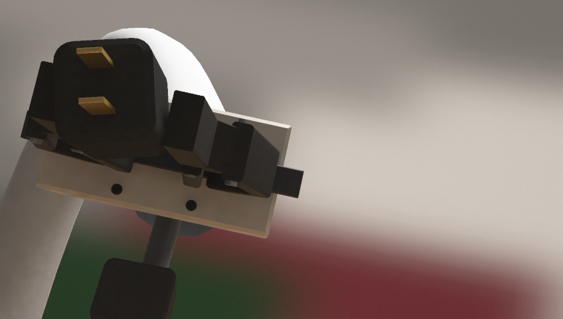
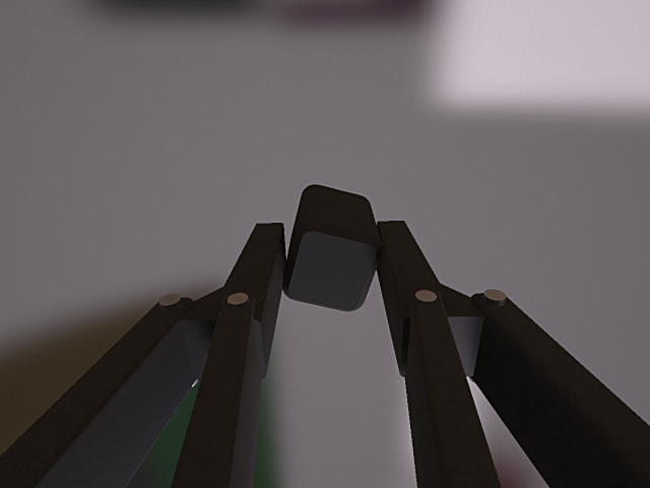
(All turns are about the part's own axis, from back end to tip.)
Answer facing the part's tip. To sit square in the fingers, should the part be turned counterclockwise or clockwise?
Clockwise

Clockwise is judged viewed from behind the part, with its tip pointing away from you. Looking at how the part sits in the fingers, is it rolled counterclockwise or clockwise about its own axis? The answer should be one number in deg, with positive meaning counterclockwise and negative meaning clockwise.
-16

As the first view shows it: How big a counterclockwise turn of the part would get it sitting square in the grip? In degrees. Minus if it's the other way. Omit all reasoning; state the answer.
-16
